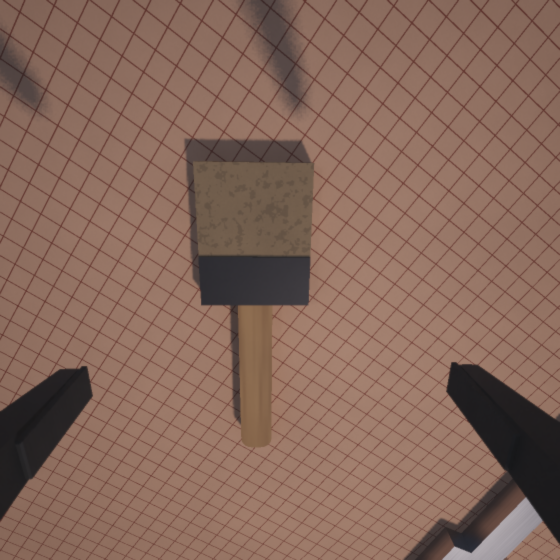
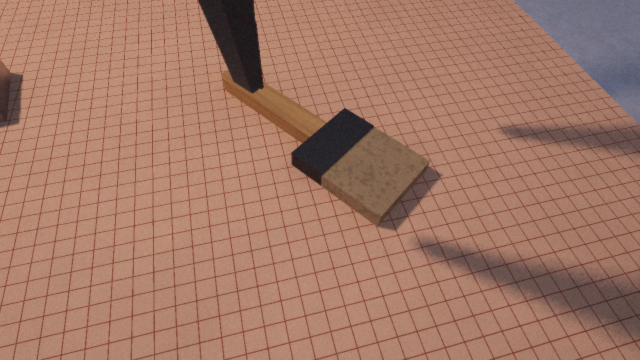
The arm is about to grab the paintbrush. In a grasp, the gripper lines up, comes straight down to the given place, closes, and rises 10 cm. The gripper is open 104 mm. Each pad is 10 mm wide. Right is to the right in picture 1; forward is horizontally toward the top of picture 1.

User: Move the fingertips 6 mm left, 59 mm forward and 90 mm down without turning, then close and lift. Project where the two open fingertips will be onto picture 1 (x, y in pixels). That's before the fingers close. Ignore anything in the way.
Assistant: [145, 159] and [366, 160]

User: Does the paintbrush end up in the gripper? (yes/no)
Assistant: yes
